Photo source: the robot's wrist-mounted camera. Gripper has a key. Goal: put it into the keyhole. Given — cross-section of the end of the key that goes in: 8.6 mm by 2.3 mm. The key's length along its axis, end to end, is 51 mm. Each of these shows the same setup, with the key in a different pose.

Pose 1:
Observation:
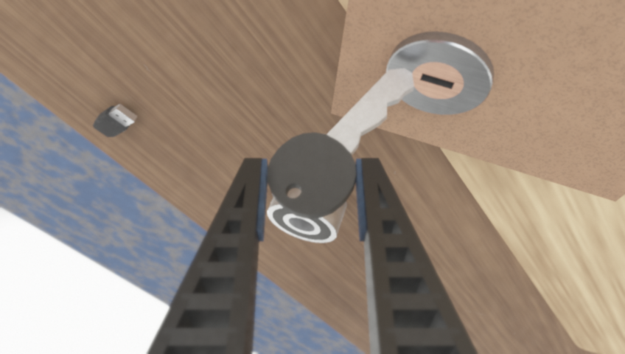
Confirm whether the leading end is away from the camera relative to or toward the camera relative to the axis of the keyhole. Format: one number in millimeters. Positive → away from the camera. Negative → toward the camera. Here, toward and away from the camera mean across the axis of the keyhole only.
-3
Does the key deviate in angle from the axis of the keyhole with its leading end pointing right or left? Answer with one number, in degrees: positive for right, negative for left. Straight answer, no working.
+24
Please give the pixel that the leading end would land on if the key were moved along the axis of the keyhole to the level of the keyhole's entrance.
(410, 65)

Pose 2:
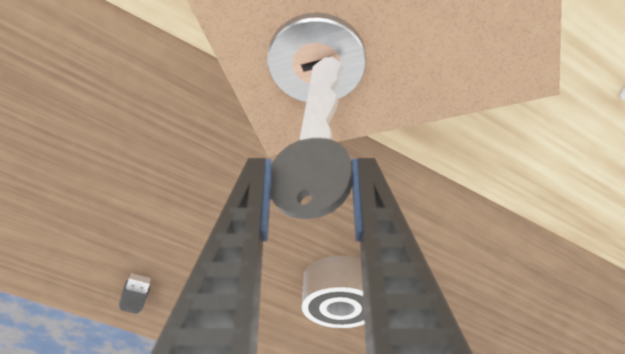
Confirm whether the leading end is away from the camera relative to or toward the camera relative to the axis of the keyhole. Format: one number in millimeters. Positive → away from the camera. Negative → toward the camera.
-2
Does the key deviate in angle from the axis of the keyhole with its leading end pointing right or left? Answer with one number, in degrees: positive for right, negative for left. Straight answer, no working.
+6
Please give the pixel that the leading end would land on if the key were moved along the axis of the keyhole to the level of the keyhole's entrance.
(329, 58)

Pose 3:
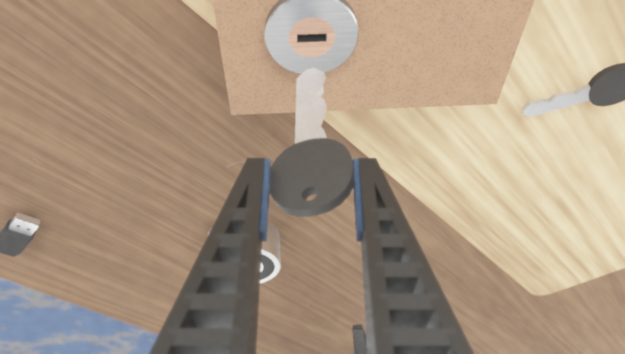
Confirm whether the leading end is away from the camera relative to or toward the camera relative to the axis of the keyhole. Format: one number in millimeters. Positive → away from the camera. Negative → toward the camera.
+3
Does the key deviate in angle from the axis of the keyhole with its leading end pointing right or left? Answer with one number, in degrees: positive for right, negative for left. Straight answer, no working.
+4
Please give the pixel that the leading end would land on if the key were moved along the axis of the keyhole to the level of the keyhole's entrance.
(309, 47)

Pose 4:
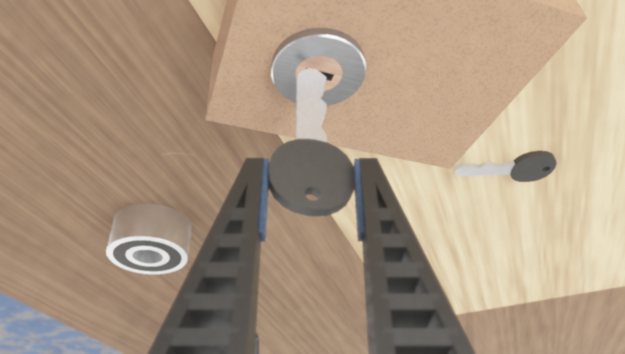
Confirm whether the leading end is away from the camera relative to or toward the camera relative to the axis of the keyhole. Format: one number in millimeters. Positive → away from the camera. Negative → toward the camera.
-3
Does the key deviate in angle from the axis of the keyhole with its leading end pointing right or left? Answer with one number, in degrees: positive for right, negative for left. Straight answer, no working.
+2
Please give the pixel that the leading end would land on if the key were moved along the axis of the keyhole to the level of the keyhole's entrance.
(311, 66)

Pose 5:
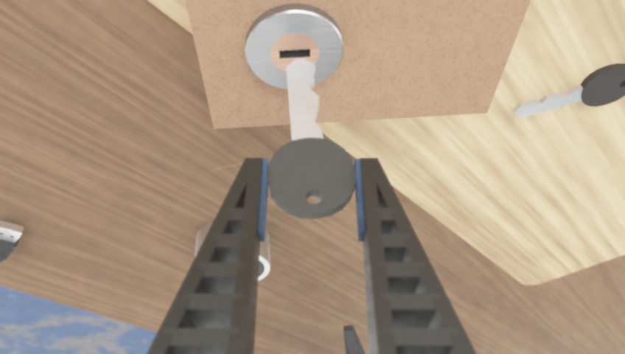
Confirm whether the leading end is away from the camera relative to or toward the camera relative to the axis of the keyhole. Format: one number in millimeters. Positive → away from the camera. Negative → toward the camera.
0
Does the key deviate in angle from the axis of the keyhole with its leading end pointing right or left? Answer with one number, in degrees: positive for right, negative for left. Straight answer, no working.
0
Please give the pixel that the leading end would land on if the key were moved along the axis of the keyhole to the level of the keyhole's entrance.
(299, 54)

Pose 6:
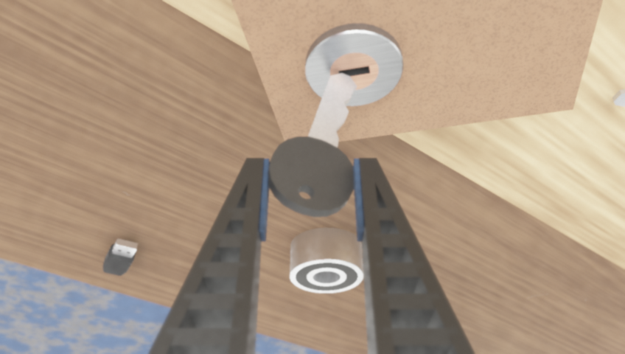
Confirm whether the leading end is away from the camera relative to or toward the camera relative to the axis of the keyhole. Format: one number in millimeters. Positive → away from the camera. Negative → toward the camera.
+1
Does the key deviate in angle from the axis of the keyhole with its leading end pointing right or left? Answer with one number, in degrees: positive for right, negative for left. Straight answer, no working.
+14
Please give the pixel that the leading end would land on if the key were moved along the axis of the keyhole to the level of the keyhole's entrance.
(344, 76)

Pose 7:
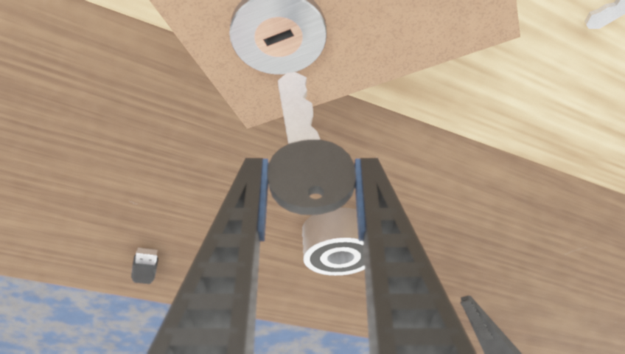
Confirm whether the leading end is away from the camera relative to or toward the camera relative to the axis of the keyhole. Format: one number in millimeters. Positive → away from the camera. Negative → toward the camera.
+7
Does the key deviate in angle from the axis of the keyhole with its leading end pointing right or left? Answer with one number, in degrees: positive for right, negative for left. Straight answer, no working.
-6
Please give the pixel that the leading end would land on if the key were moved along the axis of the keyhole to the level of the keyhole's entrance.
(290, 56)

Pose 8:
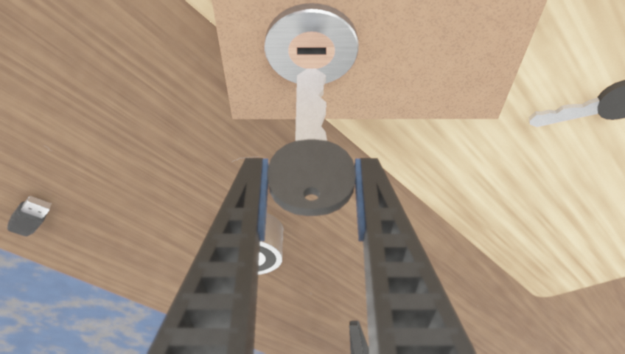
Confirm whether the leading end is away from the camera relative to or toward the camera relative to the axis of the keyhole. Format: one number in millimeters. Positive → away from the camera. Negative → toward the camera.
0
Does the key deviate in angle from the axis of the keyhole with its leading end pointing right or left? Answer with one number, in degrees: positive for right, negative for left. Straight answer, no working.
0
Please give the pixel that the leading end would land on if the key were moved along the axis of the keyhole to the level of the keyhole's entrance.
(311, 51)
